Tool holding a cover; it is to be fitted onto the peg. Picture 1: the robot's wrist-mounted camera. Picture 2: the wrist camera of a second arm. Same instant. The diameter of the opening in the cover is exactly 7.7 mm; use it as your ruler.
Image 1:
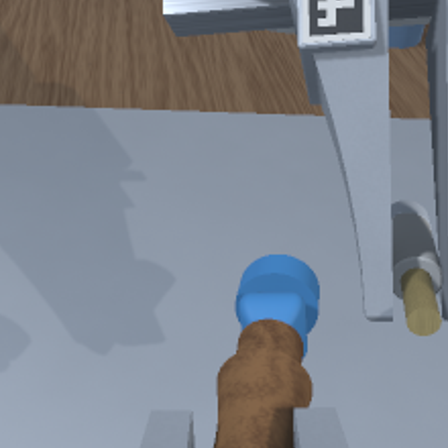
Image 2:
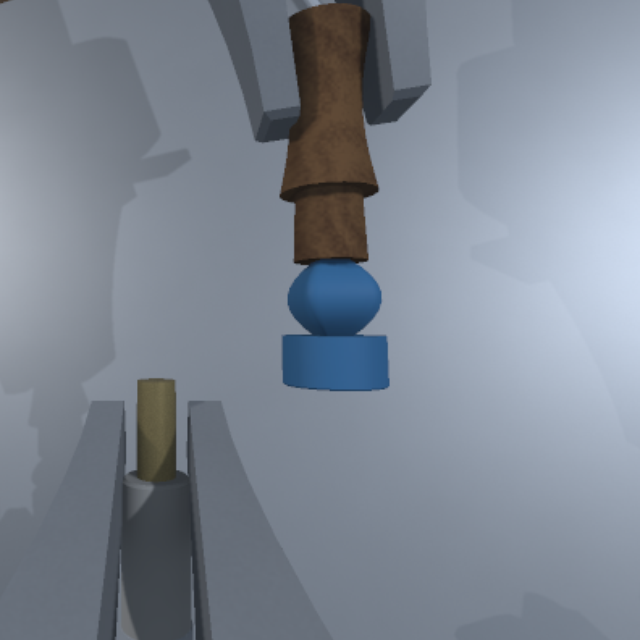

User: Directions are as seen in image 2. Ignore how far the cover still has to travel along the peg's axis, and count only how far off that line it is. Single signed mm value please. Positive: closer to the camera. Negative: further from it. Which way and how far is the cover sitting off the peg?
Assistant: 4.3
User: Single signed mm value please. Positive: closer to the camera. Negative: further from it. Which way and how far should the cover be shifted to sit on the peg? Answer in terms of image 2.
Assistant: -4.3
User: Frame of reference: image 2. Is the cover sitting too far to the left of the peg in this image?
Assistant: No
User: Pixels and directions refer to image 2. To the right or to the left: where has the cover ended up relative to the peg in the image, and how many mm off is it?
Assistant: To the right, 32.6 mm
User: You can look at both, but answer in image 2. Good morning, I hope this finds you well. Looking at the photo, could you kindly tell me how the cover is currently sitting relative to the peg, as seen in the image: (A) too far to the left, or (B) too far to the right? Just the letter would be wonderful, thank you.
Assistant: B
